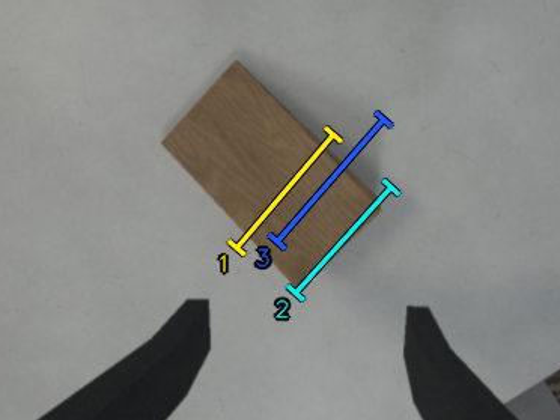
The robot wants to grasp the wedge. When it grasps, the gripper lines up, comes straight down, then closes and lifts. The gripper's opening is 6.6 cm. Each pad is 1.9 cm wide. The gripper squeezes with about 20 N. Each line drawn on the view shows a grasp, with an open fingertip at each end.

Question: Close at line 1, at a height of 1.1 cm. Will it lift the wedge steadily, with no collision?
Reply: Yes.
